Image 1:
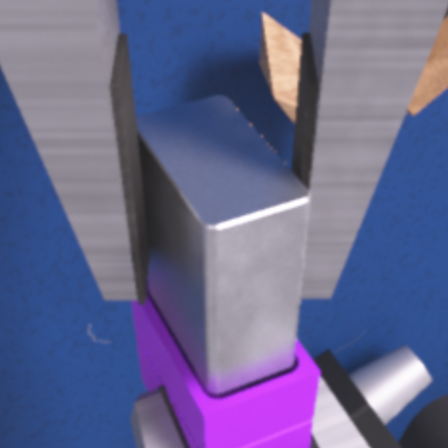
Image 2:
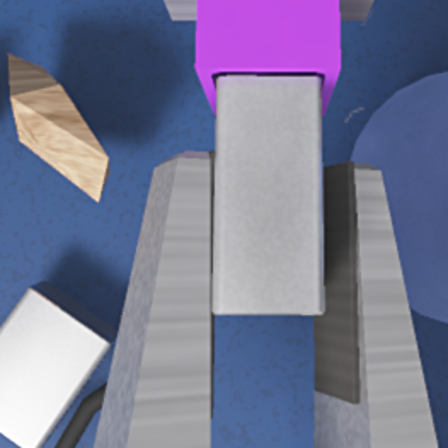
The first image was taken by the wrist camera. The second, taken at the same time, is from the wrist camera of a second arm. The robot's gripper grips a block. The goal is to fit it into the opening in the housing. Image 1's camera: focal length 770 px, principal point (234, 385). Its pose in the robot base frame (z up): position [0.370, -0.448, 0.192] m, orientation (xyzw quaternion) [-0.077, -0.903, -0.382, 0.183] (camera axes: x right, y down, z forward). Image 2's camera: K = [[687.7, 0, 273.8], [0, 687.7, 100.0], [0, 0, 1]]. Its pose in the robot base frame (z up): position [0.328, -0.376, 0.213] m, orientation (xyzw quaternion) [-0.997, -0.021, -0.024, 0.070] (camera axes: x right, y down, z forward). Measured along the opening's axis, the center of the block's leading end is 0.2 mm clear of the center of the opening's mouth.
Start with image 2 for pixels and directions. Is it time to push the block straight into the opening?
Yes. It's lined up and straight, so push it straight in.

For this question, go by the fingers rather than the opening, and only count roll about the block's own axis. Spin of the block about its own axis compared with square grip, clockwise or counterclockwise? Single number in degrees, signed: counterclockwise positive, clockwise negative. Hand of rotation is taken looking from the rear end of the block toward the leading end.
25
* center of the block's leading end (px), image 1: (218, 324)
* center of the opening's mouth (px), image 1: (219, 325)
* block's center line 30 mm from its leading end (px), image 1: (216, 181)
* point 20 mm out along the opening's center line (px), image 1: (218, 236)
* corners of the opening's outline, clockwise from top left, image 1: (141, 286), (228, 258), (305, 367), (209, 404)
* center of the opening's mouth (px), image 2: (268, 95)
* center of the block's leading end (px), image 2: (269, 96)
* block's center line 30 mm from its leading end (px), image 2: (268, 279)
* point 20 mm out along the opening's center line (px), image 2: (268, 214)
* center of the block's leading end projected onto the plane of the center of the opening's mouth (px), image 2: (269, 95)
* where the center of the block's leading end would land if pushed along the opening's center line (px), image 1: (218, 325)
